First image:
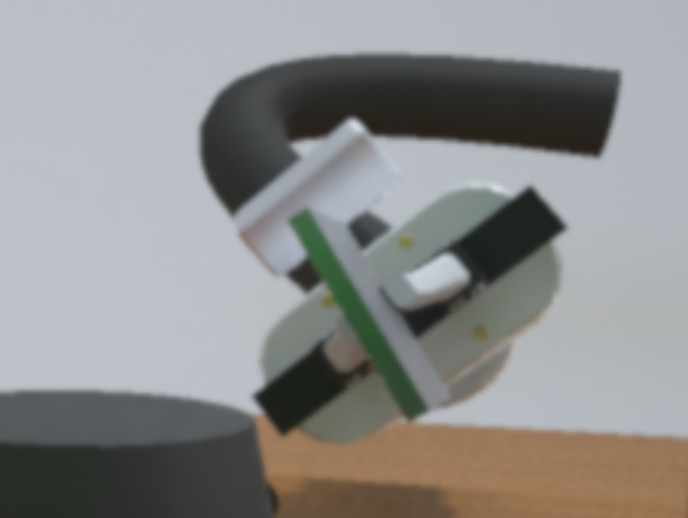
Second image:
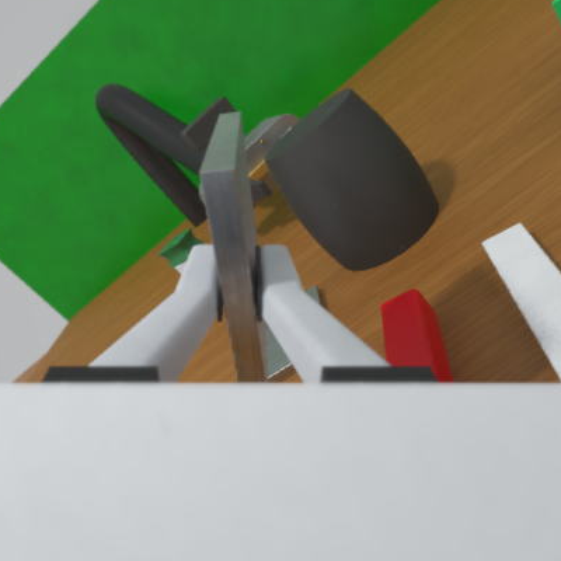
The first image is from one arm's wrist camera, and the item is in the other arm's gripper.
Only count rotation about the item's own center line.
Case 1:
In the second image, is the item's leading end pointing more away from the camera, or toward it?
away
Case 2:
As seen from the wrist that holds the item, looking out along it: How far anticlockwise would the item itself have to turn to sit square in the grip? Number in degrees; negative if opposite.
-8
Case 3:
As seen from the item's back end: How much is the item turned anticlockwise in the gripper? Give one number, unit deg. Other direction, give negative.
8
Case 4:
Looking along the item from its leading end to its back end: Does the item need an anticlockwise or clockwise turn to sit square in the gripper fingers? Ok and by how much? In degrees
anticlockwise, 8°
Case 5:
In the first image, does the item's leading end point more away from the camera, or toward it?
toward
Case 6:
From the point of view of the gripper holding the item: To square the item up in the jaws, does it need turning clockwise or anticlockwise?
clockwise
